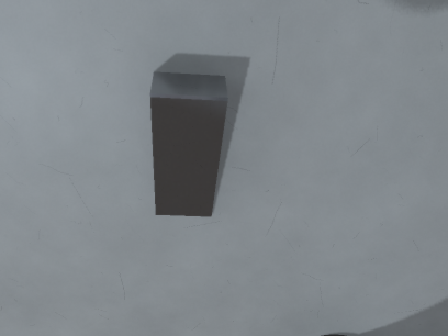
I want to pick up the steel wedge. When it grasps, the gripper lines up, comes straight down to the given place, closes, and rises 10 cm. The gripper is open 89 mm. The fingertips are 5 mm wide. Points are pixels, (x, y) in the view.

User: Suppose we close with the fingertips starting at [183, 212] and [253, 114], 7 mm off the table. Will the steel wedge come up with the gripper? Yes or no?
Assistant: No
